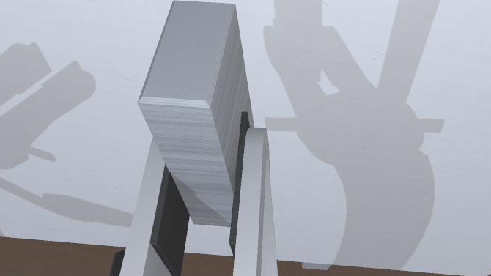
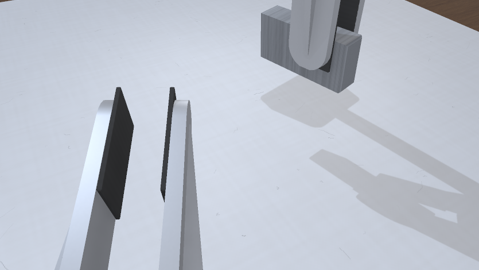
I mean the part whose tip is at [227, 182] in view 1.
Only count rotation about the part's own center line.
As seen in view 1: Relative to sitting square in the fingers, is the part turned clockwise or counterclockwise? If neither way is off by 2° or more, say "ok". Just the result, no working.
Clockwise
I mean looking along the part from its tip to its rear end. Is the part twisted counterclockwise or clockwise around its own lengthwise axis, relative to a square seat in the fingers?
Counterclockwise
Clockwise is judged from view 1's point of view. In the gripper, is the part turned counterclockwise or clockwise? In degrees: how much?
4.7° clockwise
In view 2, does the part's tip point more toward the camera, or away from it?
Toward
